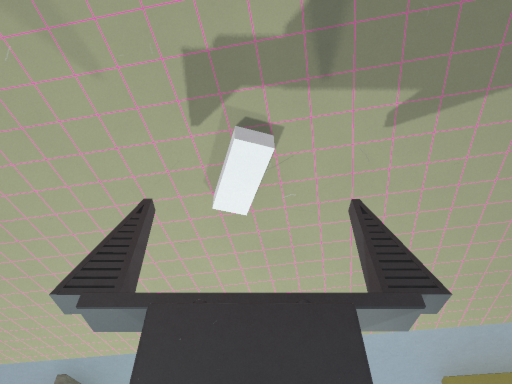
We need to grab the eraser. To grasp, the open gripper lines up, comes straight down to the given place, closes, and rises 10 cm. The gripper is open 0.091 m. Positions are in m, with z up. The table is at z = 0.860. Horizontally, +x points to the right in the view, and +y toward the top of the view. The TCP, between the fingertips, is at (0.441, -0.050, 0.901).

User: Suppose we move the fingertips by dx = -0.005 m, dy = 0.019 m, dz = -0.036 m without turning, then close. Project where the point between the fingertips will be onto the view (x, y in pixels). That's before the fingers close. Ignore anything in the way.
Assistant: (242, 127)

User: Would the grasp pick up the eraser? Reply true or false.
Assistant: false

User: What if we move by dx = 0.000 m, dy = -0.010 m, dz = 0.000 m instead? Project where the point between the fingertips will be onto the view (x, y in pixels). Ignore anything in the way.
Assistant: (252, 219)

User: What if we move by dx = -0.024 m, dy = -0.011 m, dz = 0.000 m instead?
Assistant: (202, 220)

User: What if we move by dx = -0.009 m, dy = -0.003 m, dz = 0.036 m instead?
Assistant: (227, 275)

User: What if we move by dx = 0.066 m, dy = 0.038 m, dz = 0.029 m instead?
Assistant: (450, 186)

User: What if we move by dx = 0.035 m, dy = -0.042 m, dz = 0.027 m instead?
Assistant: (322, 302)

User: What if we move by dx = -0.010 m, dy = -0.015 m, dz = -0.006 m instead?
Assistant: (232, 216)
